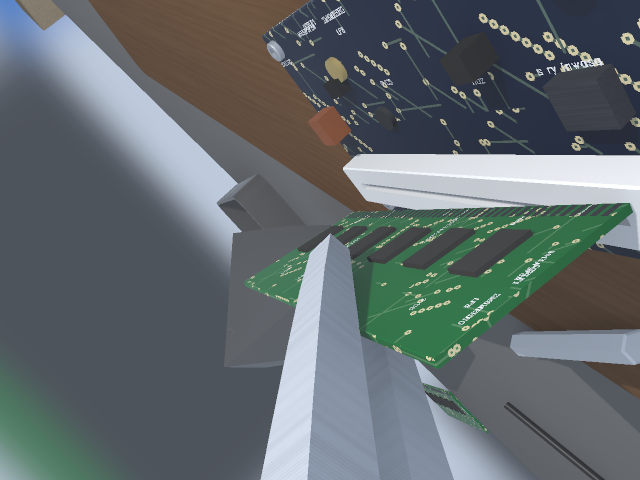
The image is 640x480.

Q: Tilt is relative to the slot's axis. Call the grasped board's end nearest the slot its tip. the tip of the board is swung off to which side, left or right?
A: right
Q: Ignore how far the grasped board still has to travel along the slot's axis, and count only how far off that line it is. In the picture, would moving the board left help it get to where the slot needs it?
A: Yes
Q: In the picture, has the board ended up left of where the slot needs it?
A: No
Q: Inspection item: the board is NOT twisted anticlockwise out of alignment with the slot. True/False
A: False
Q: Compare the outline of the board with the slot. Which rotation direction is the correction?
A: Clockwise
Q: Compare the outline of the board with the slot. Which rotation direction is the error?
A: Counterclockwise
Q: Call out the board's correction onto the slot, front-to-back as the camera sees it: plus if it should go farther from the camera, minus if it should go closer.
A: +2.7 mm
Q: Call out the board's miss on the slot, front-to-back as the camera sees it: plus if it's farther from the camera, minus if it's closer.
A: -2.7 mm
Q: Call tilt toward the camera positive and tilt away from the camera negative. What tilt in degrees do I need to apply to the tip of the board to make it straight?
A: +10°
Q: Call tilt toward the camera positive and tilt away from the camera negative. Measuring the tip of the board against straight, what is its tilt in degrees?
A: -10°
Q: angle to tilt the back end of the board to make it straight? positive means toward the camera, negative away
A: -10°
